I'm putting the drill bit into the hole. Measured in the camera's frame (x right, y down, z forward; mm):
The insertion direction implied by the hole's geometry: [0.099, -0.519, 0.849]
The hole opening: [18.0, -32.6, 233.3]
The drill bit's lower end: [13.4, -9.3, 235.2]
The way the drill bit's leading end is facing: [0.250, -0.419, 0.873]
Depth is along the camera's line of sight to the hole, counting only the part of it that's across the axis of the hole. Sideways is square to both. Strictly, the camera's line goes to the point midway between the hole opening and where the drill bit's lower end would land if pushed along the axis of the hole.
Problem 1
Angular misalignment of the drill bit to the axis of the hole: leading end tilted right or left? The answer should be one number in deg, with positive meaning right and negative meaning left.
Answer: 9
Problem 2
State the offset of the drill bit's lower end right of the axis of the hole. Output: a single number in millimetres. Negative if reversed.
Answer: -2.5
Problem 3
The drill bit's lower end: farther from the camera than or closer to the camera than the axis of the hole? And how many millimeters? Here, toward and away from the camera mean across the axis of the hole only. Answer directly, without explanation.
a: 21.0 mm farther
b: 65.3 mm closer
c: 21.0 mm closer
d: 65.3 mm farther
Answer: a
